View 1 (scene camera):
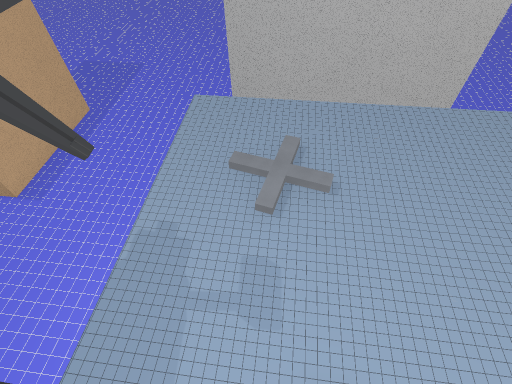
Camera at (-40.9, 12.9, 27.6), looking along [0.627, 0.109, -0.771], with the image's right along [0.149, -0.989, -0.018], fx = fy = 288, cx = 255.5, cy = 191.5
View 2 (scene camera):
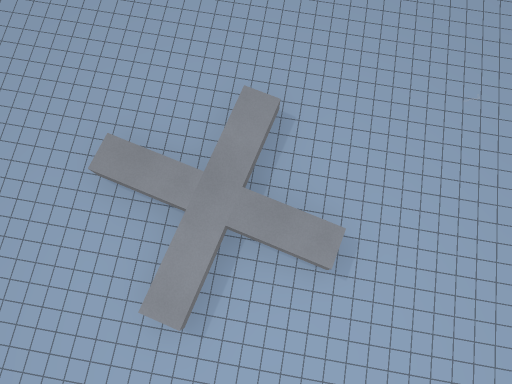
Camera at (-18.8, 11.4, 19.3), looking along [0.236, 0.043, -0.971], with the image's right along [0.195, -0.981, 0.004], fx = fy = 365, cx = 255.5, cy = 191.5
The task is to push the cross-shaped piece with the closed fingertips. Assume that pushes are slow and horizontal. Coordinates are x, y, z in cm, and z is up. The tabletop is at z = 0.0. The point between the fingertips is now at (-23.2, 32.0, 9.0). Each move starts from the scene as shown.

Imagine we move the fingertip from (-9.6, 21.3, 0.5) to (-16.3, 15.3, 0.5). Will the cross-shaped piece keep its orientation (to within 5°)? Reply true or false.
false

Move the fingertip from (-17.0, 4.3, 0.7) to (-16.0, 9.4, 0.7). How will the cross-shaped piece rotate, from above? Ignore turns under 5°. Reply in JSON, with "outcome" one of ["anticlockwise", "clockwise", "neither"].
{"outcome": "neither"}

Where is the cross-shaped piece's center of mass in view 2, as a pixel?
(215, 200)

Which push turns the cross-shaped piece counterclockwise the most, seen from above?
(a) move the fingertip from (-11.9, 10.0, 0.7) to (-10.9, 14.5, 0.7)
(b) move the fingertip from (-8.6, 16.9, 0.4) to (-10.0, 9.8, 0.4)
(a)

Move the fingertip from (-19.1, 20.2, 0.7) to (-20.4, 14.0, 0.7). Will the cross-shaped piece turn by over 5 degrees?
Yes

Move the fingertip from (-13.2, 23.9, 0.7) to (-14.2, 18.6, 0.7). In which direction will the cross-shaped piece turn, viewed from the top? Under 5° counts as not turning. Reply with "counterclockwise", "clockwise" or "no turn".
no turn

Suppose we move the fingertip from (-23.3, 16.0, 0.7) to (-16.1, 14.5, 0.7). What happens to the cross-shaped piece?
It slides along with almost no turn.

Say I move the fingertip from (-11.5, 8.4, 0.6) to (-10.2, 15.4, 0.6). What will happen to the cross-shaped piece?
It slides, and turns counterclockwise by about 30° (seen from above).

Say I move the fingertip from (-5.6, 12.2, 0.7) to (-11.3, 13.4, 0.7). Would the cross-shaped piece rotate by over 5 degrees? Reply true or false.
false
